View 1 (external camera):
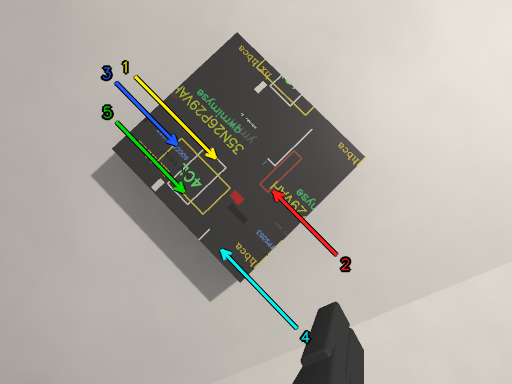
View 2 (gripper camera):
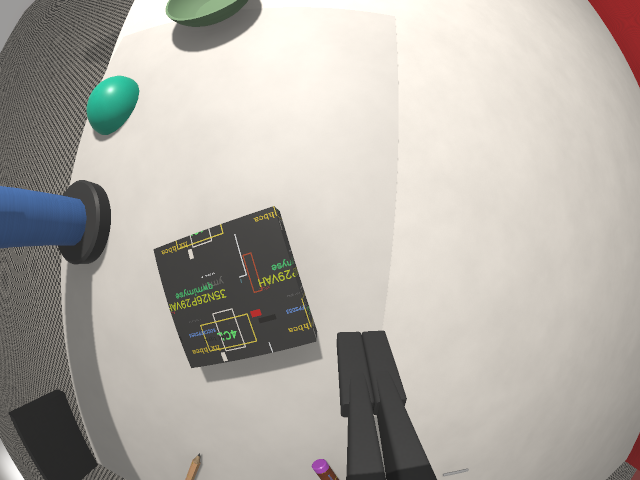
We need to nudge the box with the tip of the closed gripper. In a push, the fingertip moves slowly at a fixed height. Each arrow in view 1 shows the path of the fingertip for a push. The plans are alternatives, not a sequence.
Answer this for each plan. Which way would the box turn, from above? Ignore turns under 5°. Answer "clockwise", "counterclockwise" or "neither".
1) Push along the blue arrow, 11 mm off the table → counterclockwise
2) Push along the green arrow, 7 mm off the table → counterclockwise
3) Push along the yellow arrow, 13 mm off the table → counterclockwise
